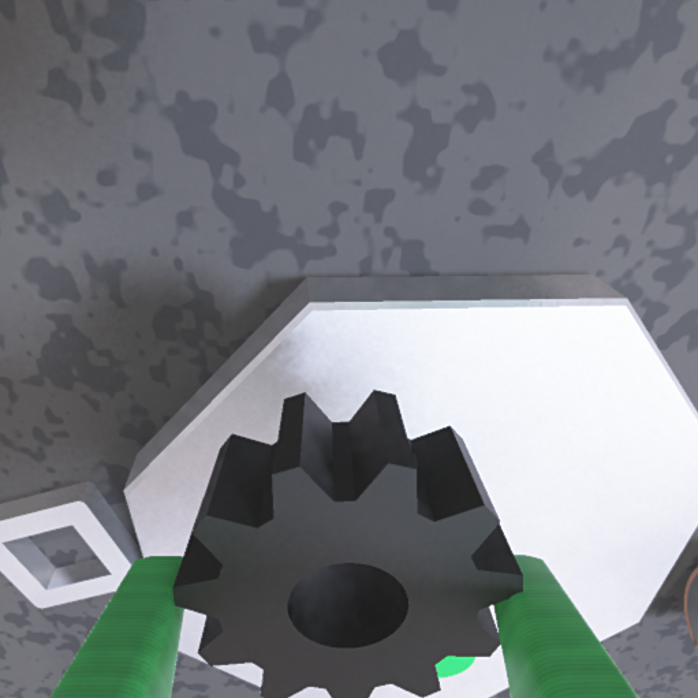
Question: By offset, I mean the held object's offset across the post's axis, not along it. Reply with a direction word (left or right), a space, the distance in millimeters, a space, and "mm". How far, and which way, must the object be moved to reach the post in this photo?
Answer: right 9.7 mm
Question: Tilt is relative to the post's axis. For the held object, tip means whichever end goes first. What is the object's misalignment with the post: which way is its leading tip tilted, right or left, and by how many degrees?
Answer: Right, 2 degrees
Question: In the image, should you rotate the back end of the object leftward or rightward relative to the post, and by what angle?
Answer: Rightward, 2°
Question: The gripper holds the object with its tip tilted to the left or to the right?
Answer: The tip is tilted to the right.
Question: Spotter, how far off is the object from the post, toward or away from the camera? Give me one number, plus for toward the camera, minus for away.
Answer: +43.2 mm
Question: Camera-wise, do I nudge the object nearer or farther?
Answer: farther
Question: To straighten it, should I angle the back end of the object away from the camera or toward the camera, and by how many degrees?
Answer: Away from the camera, 6 degrees
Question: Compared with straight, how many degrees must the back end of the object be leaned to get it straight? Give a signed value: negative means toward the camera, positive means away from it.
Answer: +6°
